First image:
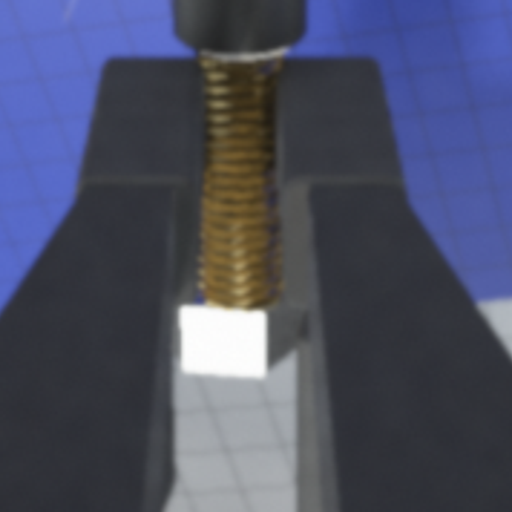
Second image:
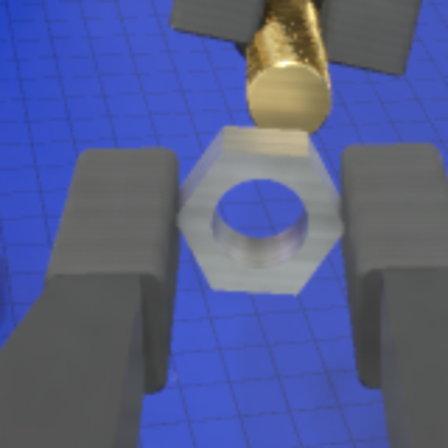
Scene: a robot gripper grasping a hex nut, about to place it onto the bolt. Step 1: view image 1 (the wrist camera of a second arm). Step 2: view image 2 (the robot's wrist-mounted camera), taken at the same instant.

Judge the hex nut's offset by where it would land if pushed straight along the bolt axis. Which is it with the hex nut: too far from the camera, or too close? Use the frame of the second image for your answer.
Too far from the camera, 9.6 mm.

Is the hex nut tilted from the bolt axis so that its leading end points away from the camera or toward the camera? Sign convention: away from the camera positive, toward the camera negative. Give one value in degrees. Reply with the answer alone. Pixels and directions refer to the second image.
0
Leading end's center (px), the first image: (232, 271)
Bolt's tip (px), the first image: (243, 292)
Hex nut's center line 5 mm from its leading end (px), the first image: (233, 308)
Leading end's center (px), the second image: (259, 194)
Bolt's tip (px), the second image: (289, 102)
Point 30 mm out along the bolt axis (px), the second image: (296, 203)
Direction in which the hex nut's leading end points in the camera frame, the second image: [-0.03, -0.26, 0.96]
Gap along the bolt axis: 0.35 cm
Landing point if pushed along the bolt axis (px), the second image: (259, 183)
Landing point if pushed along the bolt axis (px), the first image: (232, 245)

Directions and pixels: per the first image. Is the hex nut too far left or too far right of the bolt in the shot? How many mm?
Left, 1.1 mm
